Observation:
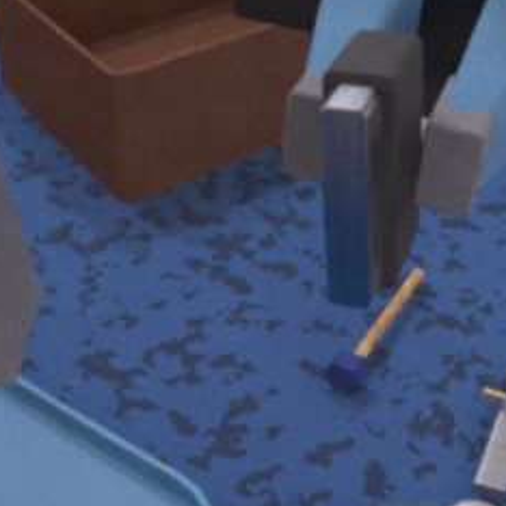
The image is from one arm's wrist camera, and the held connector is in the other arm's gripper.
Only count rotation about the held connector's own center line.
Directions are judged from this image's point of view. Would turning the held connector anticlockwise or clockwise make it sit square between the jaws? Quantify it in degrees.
clockwise, 8 degrees
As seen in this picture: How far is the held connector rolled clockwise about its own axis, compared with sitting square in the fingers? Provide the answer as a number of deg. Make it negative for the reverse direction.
-8
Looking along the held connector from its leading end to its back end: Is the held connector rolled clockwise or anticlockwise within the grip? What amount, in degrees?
anticlockwise, 8 degrees
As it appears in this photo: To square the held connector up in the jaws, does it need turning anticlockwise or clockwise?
clockwise
